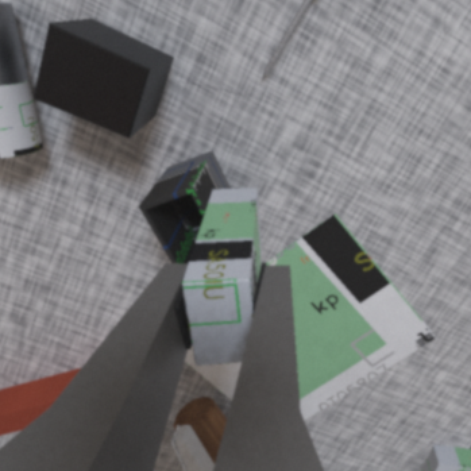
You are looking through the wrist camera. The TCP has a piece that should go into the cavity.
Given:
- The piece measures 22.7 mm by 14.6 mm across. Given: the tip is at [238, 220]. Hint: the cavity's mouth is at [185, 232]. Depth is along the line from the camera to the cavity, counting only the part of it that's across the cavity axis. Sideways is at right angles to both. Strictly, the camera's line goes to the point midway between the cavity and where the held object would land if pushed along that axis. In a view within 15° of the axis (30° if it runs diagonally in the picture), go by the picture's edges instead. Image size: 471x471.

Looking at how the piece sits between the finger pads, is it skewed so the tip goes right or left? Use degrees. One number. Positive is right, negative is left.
-8
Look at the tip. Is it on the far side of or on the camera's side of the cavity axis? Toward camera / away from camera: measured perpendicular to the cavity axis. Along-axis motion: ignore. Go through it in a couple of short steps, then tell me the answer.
Tip at [238, 220], cavity at [185, 232]
Gap along the axis ≈ 3.2 mm
Pushed straight in, it lands at [239, 216]
Its miss has a component of 33.3 px towards the camera
Scale that way ≈ 2.58 px/mm
Offset = 33.3 / 2.58 = 12.9 mm
Answer: Camera's side
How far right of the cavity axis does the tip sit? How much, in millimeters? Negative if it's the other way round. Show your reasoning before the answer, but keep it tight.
Tip at [238, 220], cavity at [185, 232]
Gap along the axis ≈ 3.2 mm
Pushed straight in, it lands at [239, 216]
Its miss has a component of 45.4 px right
Scale that way ≈ 2.95 px/mm
Offset = 45.4 / 2.95 = 15.4 mm
Answer: 15.4
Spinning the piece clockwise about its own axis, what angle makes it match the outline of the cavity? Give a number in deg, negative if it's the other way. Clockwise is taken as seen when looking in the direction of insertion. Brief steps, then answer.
Across its tip, its midline runs from [216, 220] to [259, 219]
Matched to the cavity, that would run from [218, 227] to [258, 212]
So it's rolled about 19° clockwise
Answer: -19
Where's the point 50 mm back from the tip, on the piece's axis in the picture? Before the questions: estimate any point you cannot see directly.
[226, 291]
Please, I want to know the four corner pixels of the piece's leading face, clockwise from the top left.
[212, 189], [257, 187], [262, 248], [220, 250]
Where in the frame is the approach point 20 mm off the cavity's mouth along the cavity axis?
[173, 258]
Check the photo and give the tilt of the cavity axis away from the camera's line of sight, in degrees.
27 degrees
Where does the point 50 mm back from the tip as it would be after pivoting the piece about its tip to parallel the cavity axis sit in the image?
[219, 295]
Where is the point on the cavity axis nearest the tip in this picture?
[183, 236]
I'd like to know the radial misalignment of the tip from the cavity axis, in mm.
20.1 mm
